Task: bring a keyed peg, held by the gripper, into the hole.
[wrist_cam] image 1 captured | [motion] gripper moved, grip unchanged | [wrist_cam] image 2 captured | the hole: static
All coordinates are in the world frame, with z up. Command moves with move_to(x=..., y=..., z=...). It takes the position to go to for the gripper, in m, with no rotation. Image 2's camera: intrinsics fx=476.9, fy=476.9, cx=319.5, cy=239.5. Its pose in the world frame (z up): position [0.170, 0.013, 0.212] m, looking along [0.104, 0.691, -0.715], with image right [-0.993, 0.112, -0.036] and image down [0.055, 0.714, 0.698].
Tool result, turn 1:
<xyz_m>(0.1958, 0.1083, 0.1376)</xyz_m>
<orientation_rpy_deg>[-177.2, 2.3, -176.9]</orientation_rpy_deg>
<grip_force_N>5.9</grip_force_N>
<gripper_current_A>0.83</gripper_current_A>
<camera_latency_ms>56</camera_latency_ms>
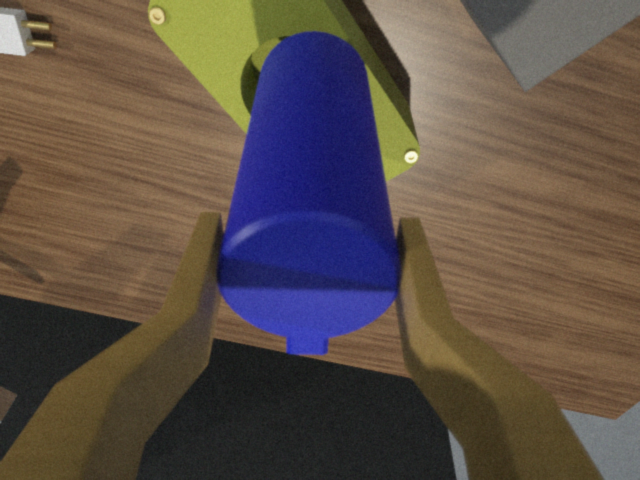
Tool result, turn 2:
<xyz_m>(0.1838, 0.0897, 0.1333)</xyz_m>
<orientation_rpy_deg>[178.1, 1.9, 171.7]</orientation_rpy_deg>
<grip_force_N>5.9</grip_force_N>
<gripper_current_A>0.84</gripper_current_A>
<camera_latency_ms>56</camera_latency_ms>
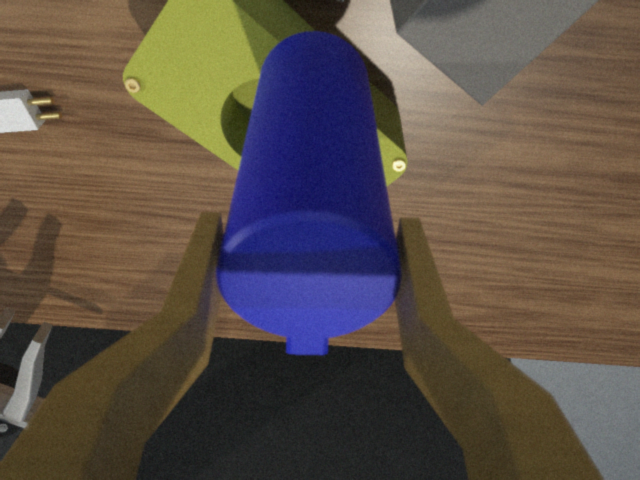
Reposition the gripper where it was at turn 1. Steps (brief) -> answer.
Now at (0.1838, 0.0897, 0.1333)
Move by (0.0120, 0.0186, 0.0043)
x: 0.1838 + 0.0120 = 0.1958
y: 0.0897 + 0.0186 = 0.1083
z: 0.1333 + 0.0043 = 0.1376
Answer: move_to(x=0.1958, y=0.1083, z=0.1376)
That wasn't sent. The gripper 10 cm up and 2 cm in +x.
move_to(x=0.2038, y=0.0897, z=0.2333)
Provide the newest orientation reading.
[178.1, 1.9, 171.7]
